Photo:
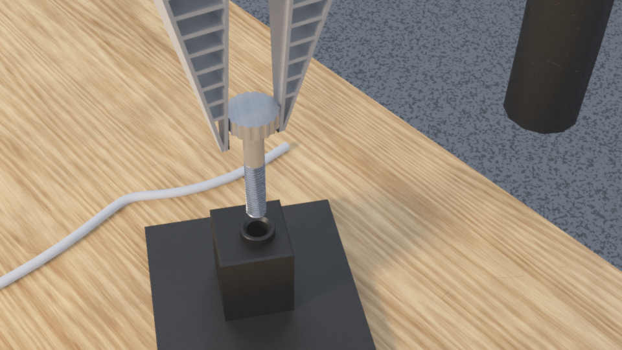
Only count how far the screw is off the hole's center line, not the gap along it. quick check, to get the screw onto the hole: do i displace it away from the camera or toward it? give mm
away from the camera, 2.0 mm

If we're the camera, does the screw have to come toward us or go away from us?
away from us

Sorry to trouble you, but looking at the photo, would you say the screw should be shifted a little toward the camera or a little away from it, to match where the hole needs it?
away
